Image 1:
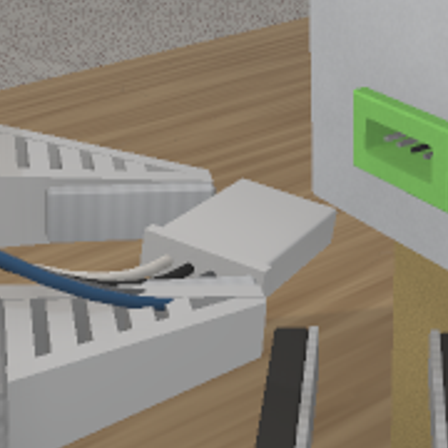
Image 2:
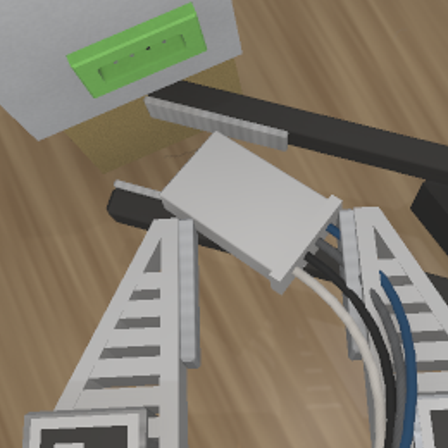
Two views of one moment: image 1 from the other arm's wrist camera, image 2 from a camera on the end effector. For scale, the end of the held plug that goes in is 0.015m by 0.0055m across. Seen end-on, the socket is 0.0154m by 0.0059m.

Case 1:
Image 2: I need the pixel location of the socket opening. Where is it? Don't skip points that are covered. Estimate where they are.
(143, 59)

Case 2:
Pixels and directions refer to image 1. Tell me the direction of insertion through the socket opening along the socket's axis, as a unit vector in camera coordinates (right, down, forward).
[0.82, -0.26, 0.51]

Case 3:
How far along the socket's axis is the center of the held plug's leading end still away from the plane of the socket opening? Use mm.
20.1 mm

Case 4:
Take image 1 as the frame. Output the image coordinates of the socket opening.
(397, 150)

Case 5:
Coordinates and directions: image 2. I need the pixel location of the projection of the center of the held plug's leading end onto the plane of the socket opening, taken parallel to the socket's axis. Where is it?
(148, 70)

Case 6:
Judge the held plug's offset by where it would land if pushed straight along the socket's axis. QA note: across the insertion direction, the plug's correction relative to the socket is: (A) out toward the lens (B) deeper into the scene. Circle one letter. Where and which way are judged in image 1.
A

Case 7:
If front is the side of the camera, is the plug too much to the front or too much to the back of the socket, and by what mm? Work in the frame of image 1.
Too much to the back, 2.0 mm.

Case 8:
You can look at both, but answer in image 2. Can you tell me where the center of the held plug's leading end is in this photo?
(189, 168)

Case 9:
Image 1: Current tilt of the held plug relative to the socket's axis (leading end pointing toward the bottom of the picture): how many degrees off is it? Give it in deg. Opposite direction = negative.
-9

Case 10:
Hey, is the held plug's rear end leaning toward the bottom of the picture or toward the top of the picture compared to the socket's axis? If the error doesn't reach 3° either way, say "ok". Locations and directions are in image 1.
down

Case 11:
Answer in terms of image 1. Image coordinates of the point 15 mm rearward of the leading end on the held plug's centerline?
(237, 245)

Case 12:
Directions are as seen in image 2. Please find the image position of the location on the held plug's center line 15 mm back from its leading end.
(261, 215)

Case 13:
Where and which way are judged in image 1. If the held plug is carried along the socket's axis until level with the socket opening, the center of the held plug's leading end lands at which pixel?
(396, 175)

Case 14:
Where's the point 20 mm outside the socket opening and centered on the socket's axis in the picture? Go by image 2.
(185, 160)

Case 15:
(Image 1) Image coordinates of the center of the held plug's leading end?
(286, 210)

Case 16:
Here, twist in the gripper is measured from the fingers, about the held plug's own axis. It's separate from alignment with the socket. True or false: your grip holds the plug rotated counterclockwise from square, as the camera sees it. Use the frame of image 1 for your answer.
True

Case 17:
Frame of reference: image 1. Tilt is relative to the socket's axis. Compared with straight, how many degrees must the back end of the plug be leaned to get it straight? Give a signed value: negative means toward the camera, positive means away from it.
+31°

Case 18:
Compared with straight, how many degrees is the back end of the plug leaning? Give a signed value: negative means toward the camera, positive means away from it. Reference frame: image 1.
-31°

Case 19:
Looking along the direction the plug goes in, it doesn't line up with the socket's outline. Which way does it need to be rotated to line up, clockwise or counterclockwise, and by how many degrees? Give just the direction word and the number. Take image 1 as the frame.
counterclockwise 7

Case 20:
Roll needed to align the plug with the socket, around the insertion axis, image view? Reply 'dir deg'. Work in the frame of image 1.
ccw 7

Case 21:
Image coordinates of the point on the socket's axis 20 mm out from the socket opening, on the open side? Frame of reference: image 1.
(285, 183)

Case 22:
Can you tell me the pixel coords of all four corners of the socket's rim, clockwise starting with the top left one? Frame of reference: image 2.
(96, 69), (181, 32), (187, 49), (106, 84)
